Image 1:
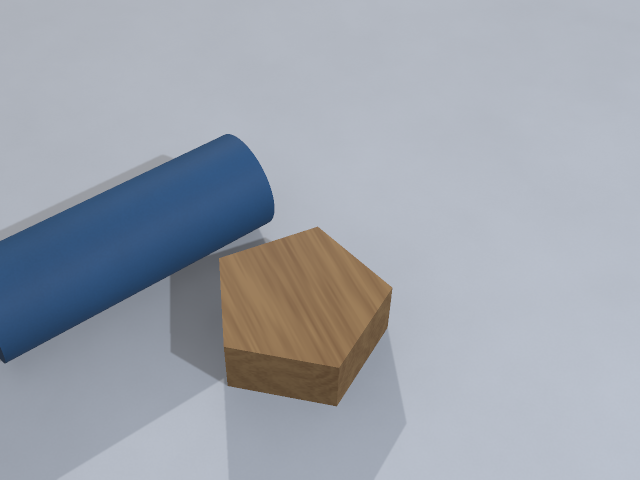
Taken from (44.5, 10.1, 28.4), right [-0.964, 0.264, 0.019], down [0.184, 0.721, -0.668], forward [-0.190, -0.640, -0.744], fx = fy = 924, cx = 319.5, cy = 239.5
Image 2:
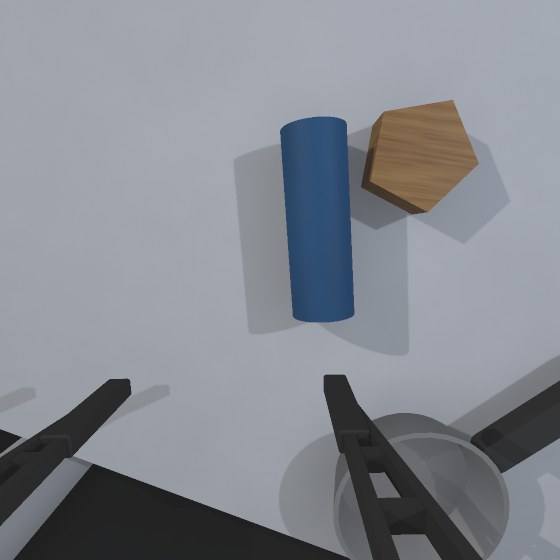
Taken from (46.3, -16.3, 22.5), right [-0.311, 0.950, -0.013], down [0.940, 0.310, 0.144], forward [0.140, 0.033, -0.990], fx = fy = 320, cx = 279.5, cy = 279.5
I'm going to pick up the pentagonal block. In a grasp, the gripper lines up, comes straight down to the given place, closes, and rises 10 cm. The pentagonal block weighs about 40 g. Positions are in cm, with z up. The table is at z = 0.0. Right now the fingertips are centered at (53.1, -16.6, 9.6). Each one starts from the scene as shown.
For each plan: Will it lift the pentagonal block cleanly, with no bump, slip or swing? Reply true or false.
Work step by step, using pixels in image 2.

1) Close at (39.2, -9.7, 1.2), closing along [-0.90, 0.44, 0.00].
Open fingertips: (371, 206) and (468, 109)
Their height above the table: 1.2 cm
Way in: clear.
The fingers overlap it by 1.2 cm from their tips.
Width at the pads: 5.8 cm
Once gripped, the pads press on it about 20° from head-on.
Weight: about 40 g
Center of mass: (414, 159), 0.2 cm horizontally from the middle of where it's gripped
The pads can hold that.
Answer: true

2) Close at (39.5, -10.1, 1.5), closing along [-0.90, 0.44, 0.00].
Open fingertips: (364, 207) and (462, 109)
Their height above the table: 1.5 cm
Way in: clear.
The fingers overlap it by 0.9 cm from their tips.
Width at the pads: 6.0 cm
Once gripped, the pads press on it about 20° from head-on.
Weight: about 40 g
Center of mass: (414, 159), 0.1 cm horizontally from the middle of where it's gripped
The pads can hold that.
Answer: true

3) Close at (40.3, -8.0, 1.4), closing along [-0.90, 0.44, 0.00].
Open fingertips: (390, 230) and (488, 134)
Their height above the table: 1.4 cm
Way in: clear.
The fingers overlap it by 1.0 cm from their tips.
Width at the pads: 4.5 cm
Once gripped, the pads press on it about 20° from head-on.
Weight: about 40 g
Center of mass: (414, 159), 2.1 cm horizontally from the middle of where it's gripped
The pads can hold that.
Answer: true
